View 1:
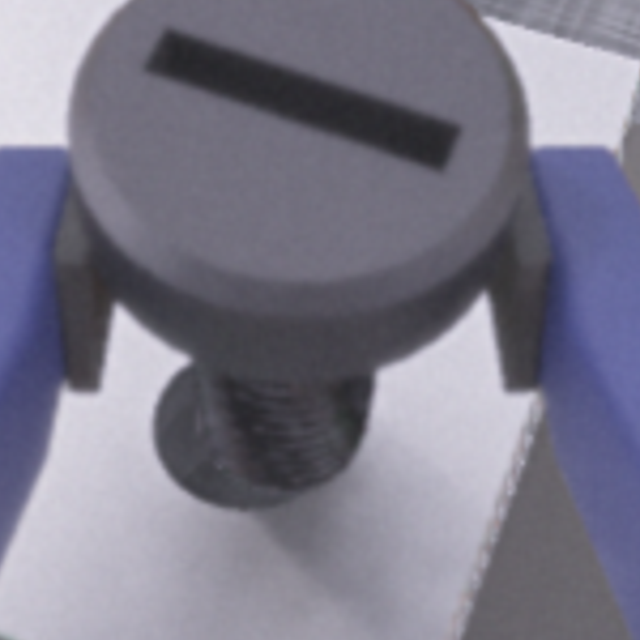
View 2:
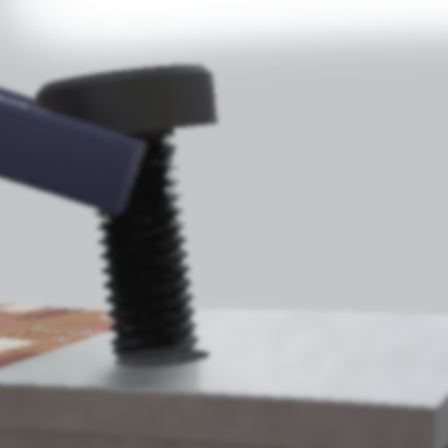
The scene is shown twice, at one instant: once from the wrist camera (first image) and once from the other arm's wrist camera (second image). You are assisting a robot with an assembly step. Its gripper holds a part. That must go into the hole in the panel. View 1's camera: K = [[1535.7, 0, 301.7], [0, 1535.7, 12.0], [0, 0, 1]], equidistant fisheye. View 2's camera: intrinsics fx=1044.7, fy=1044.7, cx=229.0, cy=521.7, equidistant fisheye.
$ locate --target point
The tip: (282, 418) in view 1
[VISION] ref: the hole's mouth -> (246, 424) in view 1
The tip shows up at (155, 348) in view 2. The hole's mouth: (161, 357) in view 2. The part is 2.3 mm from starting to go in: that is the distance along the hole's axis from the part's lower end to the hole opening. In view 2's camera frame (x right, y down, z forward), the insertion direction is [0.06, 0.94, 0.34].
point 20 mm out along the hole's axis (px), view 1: (238, 313)
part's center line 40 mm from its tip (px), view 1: (296, 173)
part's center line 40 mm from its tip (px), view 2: (128, 123)
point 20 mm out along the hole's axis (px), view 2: (154, 247)
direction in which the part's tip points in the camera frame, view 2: [0.10, 0.93, 0.37]
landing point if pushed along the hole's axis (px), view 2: (156, 361)
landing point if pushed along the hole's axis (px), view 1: (282, 430)
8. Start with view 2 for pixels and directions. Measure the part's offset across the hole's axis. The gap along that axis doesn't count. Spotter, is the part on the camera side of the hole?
Yes
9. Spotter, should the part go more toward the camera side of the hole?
No
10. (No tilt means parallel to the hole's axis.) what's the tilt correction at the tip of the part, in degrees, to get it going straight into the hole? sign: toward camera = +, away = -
+2°
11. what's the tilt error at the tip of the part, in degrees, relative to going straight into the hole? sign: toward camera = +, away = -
-2°
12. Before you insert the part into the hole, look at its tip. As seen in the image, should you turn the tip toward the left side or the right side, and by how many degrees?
The left side, 3 degrees
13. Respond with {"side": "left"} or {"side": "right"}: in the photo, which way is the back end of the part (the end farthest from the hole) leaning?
{"side": "left"}
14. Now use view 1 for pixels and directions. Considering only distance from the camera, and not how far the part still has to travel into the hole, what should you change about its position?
Move it farther from the camera
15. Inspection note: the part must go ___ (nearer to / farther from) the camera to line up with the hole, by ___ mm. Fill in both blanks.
Farther from, 1 mm
